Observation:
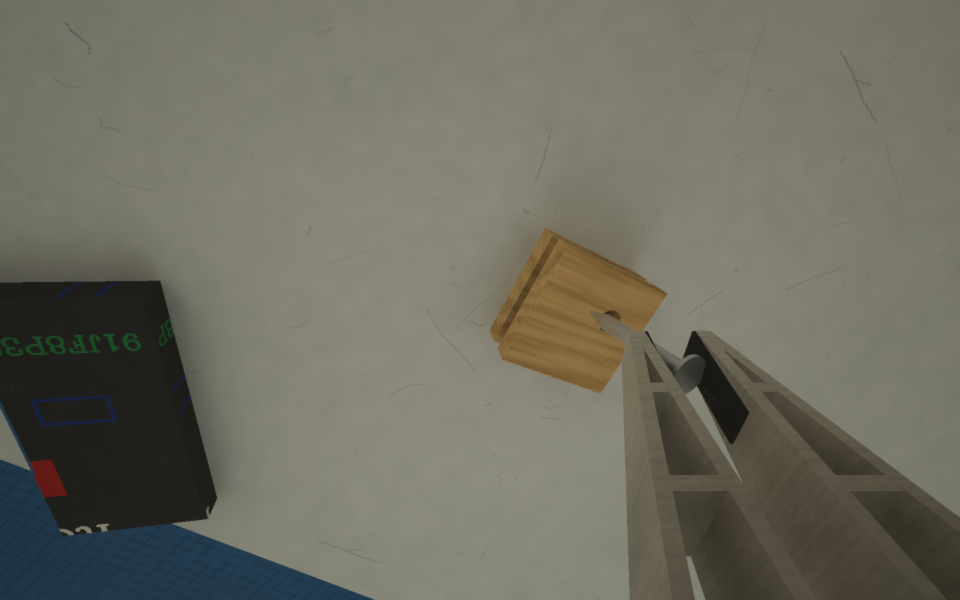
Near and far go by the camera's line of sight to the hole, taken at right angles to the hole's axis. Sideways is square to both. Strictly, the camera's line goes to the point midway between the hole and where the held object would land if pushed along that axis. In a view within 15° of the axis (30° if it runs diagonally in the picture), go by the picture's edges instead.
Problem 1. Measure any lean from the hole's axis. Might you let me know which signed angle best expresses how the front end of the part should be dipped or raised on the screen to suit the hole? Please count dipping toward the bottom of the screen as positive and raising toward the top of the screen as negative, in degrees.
-9°
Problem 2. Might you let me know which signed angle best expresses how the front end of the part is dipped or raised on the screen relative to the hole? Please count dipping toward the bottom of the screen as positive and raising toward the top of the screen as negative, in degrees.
+9°
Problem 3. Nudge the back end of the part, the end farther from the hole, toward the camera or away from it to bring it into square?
Toward the camera
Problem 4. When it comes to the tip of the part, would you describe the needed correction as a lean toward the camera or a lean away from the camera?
Away
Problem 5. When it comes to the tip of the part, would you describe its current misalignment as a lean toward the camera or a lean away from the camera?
Toward
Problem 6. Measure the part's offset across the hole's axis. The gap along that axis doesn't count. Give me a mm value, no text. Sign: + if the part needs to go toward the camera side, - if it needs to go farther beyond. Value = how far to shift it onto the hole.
-9.3
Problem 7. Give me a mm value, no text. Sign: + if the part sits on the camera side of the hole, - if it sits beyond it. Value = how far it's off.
9.3
